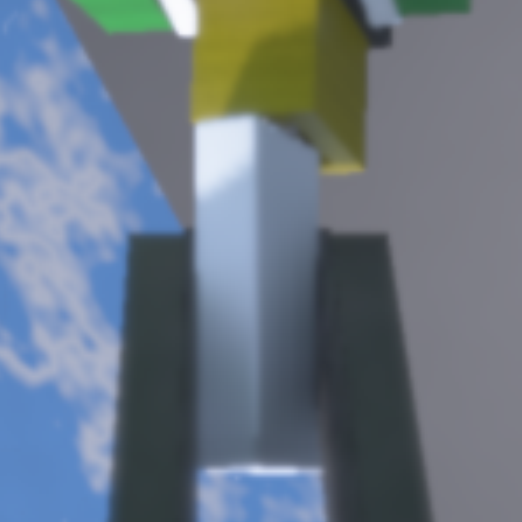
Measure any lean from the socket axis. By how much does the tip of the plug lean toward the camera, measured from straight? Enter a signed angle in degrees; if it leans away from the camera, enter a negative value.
3°
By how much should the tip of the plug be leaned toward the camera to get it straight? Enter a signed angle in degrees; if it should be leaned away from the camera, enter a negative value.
-3°
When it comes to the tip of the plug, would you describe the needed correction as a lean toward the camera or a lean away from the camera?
Away
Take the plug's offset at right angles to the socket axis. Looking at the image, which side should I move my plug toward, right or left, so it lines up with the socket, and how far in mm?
Right, 1.6 mm
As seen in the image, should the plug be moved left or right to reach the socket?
Right
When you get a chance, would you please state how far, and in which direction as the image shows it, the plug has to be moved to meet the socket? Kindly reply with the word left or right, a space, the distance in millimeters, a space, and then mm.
right 1.6 mm
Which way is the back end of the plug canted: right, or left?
It's canted right.
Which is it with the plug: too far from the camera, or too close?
Too close to the camera, 5.2 mm.
